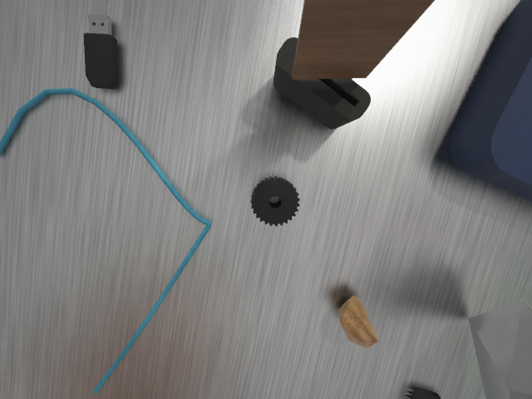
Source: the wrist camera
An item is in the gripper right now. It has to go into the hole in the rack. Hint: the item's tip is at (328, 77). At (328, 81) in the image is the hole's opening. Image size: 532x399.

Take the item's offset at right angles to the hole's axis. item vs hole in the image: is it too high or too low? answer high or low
high
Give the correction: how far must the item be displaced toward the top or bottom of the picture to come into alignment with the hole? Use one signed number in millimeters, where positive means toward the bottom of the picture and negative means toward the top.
+1.1 mm
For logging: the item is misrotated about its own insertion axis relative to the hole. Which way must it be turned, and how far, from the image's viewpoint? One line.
clockwise 35 degrees
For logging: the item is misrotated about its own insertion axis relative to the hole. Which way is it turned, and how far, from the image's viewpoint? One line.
counterclockwise 35 degrees
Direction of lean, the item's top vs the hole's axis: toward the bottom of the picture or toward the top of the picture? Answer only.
up
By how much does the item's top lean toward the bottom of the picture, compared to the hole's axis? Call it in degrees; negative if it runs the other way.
-4
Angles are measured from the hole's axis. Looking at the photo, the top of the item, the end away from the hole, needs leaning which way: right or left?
right
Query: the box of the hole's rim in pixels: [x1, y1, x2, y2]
[296, 56, 358, 106]
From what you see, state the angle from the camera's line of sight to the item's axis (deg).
23
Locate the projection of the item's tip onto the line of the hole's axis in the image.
(330, 79)
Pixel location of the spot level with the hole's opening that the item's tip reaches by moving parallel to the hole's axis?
(326, 79)
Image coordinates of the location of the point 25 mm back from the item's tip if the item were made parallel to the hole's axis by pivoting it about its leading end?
(343, 58)
